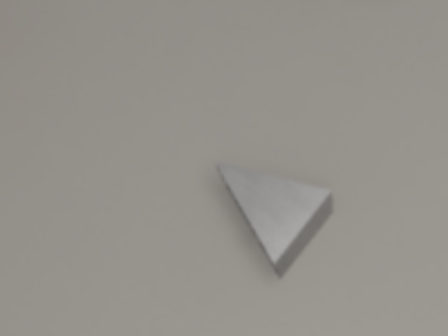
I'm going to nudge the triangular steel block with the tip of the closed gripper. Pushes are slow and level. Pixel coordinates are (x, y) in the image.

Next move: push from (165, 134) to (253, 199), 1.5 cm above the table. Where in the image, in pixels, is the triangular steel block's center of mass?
(276, 215)

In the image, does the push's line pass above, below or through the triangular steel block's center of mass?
Through it

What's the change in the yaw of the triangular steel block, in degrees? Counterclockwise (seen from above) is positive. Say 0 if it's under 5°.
0
